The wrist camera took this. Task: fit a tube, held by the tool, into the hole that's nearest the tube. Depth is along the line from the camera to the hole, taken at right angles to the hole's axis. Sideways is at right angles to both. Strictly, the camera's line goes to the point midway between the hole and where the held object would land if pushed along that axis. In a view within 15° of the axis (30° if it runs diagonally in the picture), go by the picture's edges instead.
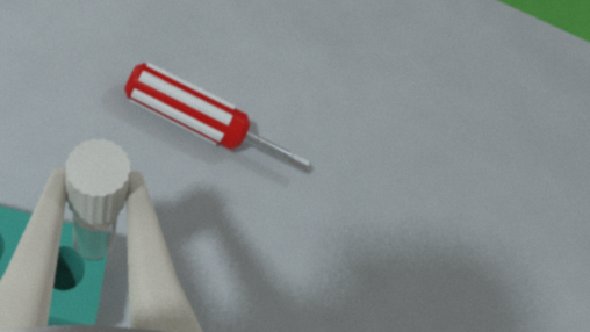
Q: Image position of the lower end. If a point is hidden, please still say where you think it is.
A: (93, 240)
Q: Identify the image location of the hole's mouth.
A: (64, 267)
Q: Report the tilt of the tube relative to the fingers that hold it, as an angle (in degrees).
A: 62
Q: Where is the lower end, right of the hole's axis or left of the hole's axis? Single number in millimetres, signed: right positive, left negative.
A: 5
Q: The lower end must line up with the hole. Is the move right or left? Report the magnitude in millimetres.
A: 5 mm left
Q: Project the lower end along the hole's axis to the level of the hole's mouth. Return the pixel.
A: (81, 265)
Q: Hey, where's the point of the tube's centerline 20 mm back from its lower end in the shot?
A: (95, 210)
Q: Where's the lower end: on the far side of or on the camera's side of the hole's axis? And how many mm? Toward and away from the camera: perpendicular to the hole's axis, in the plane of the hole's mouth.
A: 3 mm to the far side
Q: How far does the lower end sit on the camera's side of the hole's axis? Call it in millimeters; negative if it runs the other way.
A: -3
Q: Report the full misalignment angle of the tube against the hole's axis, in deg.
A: 10
